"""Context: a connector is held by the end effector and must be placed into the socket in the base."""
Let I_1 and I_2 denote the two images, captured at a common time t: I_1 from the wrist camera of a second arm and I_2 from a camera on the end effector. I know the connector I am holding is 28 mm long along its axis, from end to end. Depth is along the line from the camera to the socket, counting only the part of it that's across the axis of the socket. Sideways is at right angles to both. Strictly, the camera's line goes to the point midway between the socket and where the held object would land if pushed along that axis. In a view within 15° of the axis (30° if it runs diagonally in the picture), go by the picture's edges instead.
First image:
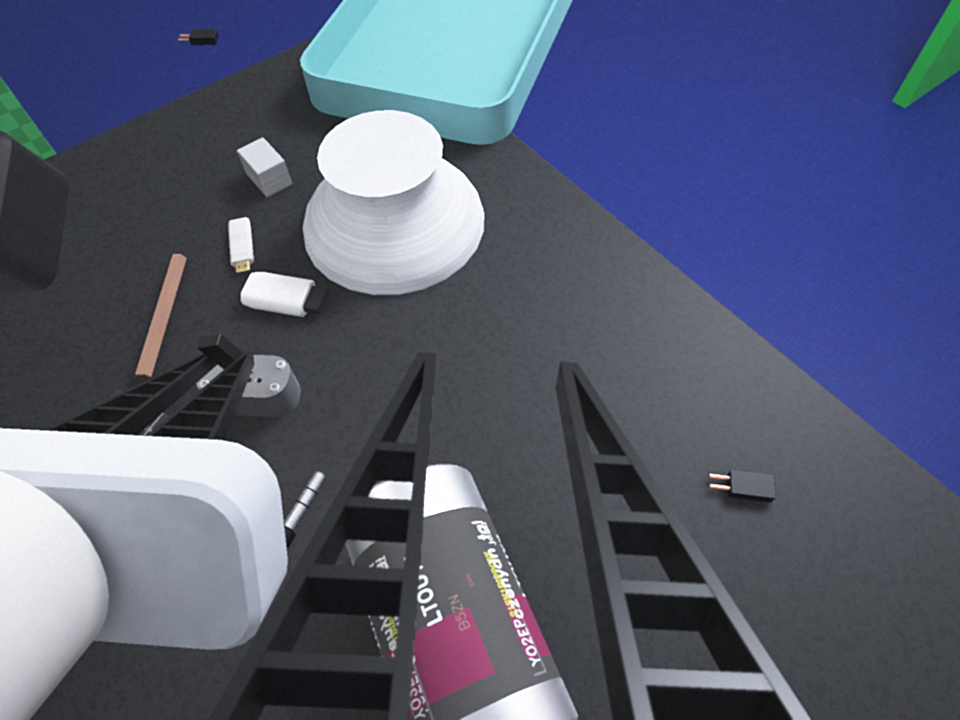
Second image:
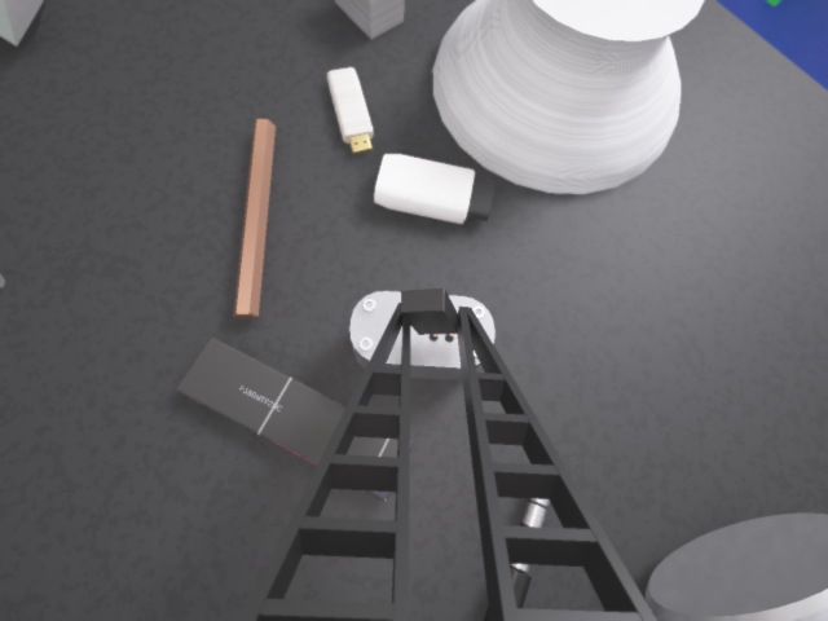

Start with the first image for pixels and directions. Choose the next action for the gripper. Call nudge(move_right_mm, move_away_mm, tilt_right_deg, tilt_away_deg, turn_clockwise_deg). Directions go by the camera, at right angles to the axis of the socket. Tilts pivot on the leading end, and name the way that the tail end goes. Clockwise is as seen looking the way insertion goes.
nudge(0.7, 0.7, 14, -12, 0)
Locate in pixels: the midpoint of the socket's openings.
(253, 379)
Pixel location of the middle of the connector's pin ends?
(247, 372)
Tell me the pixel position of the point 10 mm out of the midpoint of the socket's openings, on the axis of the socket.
(247, 369)
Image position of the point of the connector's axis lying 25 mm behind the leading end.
(213, 344)
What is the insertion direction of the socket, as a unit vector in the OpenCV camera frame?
[0.04, 0.52, 0.85]
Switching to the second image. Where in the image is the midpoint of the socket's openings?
(441, 337)
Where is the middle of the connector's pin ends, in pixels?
(444, 333)
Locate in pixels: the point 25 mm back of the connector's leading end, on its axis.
(425, 305)
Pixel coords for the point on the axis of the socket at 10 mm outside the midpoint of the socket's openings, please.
(445, 328)
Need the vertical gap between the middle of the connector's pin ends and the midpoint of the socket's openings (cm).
0.8 cm
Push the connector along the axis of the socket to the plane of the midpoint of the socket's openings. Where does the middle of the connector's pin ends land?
(441, 340)
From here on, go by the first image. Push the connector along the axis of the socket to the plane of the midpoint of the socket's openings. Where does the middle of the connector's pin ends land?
(253, 381)
